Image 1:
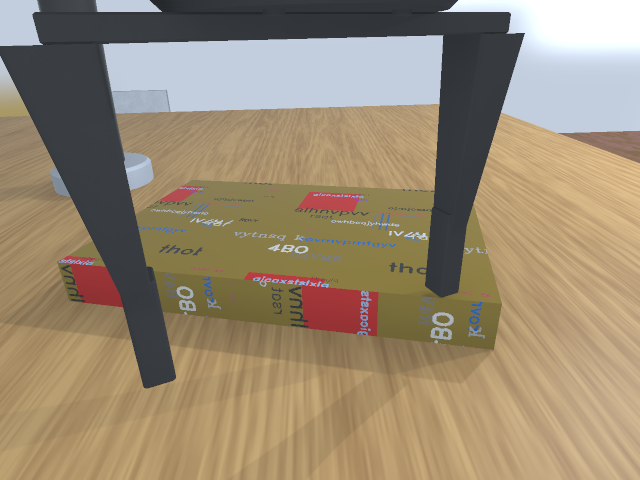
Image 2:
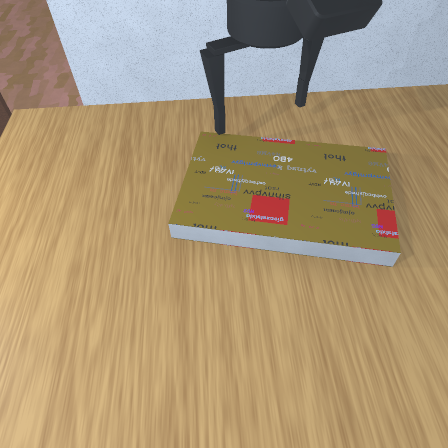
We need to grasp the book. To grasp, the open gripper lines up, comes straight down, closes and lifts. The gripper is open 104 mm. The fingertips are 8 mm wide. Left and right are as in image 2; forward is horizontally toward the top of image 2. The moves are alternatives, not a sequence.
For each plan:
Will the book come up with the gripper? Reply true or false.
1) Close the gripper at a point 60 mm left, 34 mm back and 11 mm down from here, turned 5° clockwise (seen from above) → false
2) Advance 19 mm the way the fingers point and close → false
